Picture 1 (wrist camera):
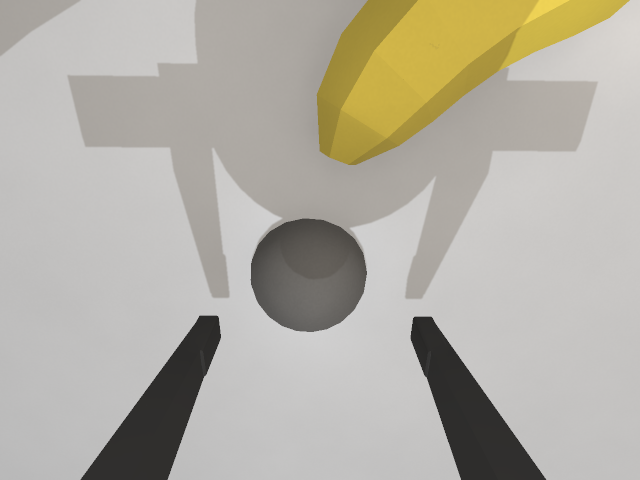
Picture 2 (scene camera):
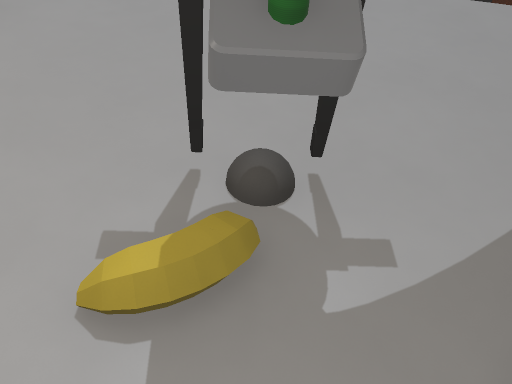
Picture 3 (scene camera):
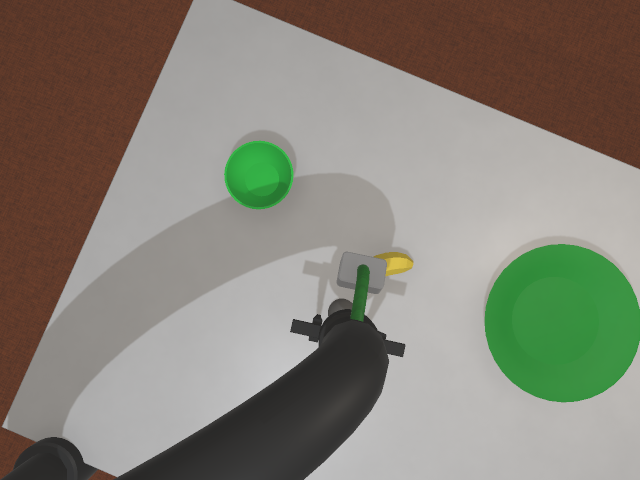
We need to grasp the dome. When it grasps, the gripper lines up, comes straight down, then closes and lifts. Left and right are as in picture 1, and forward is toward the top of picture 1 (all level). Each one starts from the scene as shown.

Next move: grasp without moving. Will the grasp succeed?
No

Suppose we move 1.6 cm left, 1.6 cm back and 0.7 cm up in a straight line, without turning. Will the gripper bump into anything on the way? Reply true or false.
false

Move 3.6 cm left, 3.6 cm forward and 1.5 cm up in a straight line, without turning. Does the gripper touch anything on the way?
No.

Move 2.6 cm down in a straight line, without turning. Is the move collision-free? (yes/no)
no

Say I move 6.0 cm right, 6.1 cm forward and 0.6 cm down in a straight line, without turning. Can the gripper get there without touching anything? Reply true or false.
false
